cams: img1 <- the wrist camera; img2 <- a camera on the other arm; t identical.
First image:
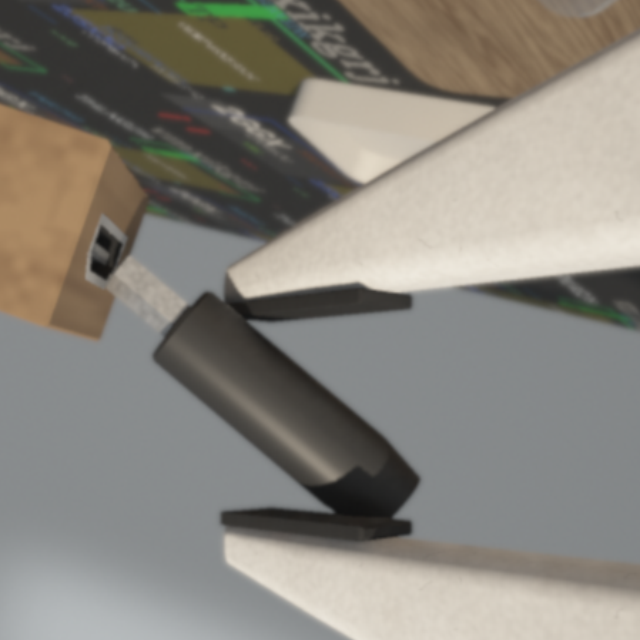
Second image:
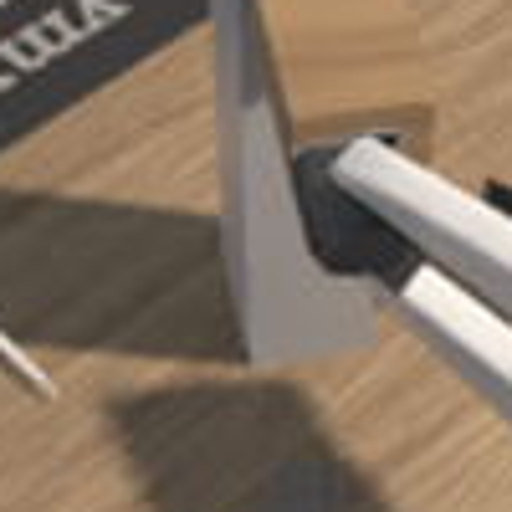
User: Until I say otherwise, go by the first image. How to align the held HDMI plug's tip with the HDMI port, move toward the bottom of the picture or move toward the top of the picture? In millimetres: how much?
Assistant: up, 1.5 mm
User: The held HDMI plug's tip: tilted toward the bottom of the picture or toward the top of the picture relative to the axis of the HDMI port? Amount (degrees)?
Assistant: up, 21°
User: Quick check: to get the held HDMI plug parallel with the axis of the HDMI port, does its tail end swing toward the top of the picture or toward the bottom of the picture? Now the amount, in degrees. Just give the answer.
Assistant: up, 21°
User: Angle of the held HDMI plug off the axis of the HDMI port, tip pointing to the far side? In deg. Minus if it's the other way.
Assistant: -2
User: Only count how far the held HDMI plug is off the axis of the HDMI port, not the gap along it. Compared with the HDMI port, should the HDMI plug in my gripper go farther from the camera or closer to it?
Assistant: It should go closer to the camera.
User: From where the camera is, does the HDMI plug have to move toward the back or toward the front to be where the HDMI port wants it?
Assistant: front
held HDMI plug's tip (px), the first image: (121, 275)
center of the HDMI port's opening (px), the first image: (105, 255)
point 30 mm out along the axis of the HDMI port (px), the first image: (368, 346)
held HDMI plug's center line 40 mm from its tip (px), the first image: (387, 499)
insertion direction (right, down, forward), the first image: [-0.93, -0.34, 0.14]
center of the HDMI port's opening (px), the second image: (363, 142)
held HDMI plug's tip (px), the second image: (329, 147)
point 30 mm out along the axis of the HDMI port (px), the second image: (399, 263)
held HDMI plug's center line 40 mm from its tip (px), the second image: (362, 253)
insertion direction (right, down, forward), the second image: [-0.24, -0.81, 0.53]
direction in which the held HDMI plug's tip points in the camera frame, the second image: [-0.20, -0.57, 0.79]
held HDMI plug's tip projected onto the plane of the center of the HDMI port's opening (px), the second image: (327, 143)
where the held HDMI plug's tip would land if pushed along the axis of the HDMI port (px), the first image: (112, 272)
